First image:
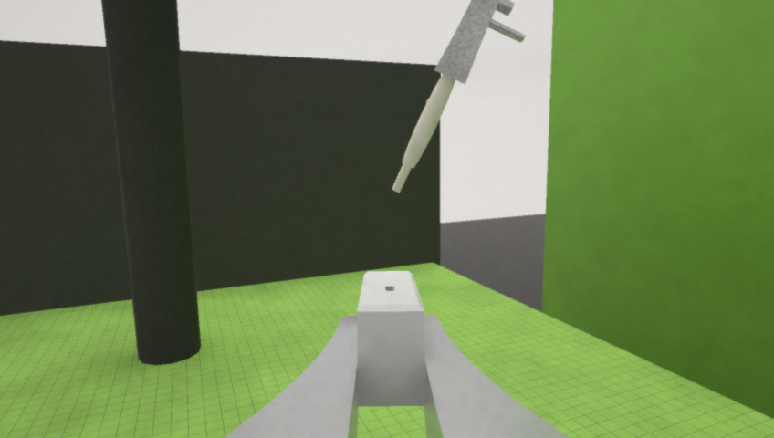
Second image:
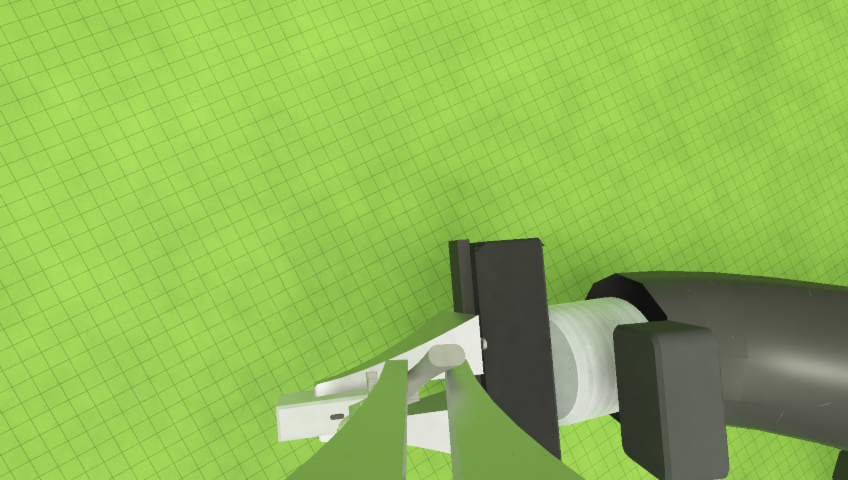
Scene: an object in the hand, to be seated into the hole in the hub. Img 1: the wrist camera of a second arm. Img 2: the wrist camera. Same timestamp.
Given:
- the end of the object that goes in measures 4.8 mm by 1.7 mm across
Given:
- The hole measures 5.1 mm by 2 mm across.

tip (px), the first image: [396, 188]
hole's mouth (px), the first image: [390, 288]
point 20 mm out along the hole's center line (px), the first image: [389, 197]
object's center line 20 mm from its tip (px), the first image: [438, 100]
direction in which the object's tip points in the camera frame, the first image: [-0.41, 0.86, 0.29]
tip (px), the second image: [343, 430]
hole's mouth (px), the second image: [337, 416]
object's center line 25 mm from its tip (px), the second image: [363, 416]
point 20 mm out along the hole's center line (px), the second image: [338, 434]
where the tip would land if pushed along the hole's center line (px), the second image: [341, 412]
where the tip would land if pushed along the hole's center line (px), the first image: [396, 290]
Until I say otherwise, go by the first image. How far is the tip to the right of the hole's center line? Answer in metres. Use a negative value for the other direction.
+0.001
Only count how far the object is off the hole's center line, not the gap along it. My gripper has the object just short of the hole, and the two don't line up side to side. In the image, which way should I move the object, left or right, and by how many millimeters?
Left, 1 mm
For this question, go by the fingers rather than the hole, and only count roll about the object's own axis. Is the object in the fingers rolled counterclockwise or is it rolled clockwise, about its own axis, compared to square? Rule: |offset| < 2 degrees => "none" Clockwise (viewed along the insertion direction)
counterclockwise
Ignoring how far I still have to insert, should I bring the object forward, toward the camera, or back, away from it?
I should bring it back.
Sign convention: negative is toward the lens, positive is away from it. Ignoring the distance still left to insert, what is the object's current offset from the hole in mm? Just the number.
-2
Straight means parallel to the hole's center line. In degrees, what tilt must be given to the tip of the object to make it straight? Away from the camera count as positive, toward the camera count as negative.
-14.1°
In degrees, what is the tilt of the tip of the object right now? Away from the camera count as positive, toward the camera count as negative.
+14.1°
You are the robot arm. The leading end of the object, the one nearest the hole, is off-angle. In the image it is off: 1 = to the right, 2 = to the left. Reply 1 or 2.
2
